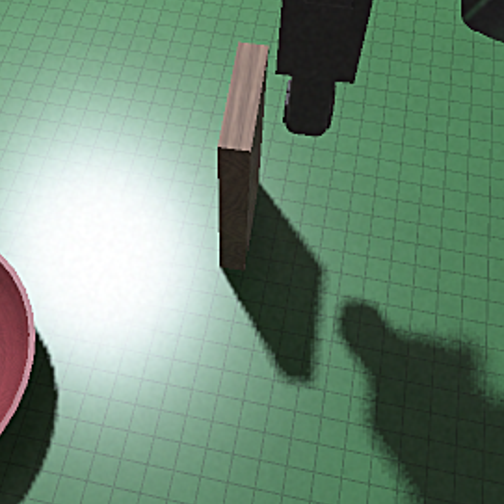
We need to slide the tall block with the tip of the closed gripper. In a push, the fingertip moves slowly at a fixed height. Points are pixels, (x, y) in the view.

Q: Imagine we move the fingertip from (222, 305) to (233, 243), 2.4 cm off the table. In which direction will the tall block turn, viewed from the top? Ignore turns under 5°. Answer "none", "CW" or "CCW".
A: none
